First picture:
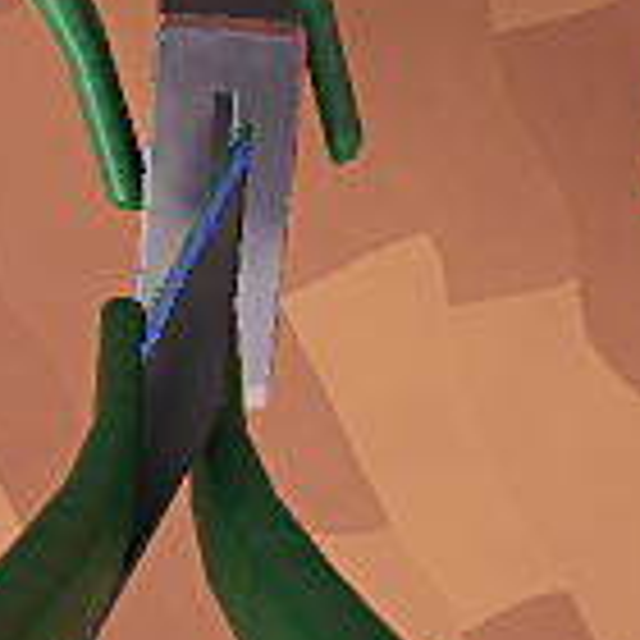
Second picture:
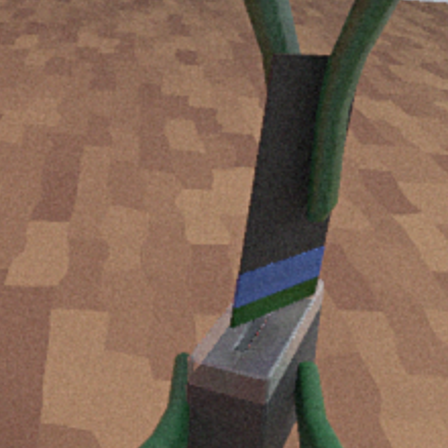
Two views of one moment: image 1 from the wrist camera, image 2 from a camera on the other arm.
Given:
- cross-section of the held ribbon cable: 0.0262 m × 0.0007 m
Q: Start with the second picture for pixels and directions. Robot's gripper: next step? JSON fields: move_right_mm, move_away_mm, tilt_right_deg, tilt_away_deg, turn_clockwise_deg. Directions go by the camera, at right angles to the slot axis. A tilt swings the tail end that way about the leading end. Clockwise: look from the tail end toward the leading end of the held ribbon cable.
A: {"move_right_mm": -2.1, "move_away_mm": 0.4, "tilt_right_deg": -5, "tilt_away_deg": -4, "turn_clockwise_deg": -19}
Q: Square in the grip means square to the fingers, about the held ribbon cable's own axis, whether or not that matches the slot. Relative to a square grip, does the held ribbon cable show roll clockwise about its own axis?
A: yes
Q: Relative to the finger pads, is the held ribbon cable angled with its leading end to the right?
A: no
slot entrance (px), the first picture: (214, 227)
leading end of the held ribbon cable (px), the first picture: (192, 233)
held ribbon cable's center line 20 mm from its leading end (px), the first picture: (176, 345)
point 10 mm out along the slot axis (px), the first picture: (216, 270)
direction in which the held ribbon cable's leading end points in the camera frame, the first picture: [0.15, -0.43, 0.89]
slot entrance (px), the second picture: (263, 314)
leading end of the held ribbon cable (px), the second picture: (275, 309)
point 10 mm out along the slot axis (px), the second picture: (267, 265)
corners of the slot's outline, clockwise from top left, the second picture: (278, 283), (288, 285), (244, 351), (233, 348)
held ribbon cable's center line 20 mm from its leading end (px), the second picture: (294, 205)
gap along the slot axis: 1 mm
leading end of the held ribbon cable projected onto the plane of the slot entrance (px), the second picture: (274, 316)
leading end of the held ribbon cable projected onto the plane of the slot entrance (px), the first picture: (192, 227)
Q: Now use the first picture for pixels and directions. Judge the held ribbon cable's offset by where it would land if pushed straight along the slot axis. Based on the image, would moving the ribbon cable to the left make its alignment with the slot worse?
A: Yes
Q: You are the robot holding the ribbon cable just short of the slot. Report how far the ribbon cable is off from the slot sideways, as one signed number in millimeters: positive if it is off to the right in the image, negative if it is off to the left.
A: -2 mm
